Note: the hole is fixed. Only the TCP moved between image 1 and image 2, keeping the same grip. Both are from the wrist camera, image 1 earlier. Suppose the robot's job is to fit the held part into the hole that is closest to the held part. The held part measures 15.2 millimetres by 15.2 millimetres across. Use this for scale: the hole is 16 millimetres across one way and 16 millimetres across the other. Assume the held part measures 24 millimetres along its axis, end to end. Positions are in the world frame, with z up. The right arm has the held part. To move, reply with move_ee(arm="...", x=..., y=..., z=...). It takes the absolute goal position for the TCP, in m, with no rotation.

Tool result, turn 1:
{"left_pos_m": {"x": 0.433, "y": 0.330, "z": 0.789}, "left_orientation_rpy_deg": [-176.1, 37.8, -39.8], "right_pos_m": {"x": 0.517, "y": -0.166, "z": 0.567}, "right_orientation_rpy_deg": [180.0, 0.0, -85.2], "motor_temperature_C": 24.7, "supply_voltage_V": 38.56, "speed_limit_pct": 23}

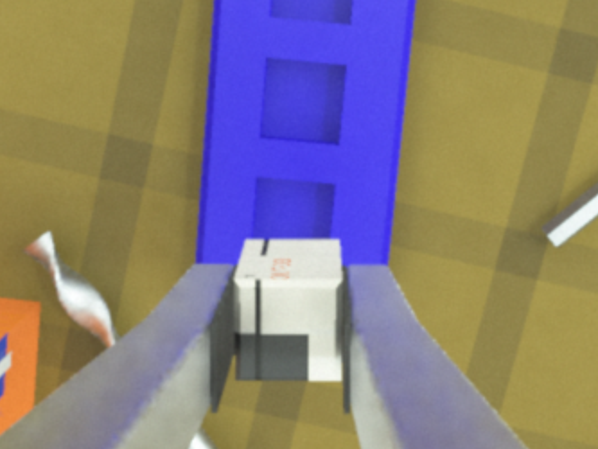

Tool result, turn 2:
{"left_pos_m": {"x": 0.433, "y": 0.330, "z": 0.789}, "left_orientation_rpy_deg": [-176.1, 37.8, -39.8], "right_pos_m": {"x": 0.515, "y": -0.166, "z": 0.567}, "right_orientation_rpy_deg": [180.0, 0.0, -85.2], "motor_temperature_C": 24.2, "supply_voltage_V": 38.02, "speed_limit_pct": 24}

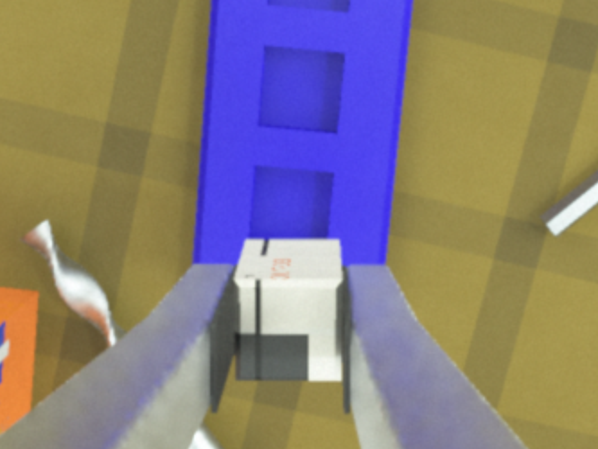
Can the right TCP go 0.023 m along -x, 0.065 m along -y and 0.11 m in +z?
move_ee(arm="right", x=0.492, y=-0.231, z=0.677)
